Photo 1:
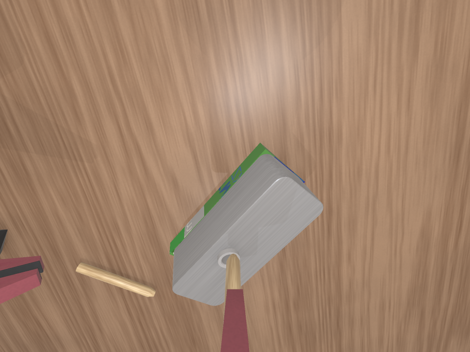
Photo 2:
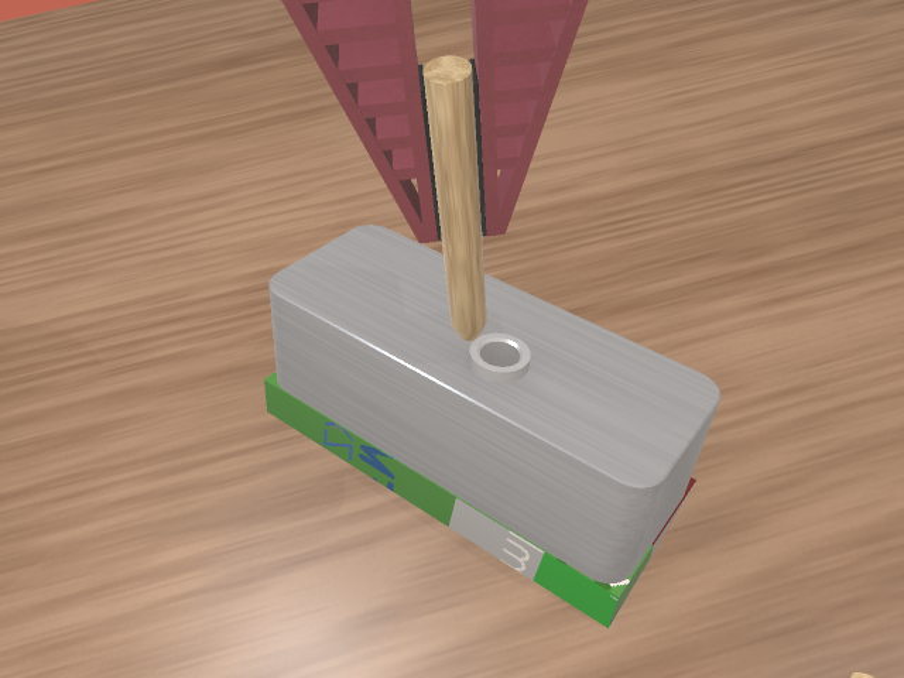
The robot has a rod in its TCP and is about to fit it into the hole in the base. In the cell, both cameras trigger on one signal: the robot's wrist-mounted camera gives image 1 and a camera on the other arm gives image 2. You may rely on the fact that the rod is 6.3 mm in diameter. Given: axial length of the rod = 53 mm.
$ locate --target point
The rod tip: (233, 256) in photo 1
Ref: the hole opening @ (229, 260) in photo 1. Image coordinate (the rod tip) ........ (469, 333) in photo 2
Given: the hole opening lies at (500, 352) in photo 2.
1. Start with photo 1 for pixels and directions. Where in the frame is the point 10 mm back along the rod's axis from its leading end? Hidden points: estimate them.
(233, 272)

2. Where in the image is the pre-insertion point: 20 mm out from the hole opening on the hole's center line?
(237, 298)

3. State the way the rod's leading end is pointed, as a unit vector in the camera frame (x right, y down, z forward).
[0.00, -0.34, 0.94]

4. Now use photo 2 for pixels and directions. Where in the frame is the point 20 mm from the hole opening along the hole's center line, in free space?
(513, 257)

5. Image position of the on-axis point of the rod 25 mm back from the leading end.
(461, 229)

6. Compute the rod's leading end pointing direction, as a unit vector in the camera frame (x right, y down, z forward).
[0.07, 0.63, 0.77]

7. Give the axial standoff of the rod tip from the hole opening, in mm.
3.1

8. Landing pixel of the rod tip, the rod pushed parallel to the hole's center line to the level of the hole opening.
(468, 346)

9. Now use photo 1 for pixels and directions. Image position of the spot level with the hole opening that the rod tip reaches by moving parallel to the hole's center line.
(232, 251)

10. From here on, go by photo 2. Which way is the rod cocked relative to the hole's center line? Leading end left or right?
right

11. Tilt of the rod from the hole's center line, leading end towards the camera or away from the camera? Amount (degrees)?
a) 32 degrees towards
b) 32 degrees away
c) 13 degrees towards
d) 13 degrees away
d

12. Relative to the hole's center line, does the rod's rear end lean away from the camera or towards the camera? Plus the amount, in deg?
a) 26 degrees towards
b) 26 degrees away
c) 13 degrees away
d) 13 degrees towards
d

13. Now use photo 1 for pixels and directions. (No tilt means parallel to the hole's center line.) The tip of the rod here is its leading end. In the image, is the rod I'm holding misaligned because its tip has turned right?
Yes

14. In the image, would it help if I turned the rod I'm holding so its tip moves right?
No
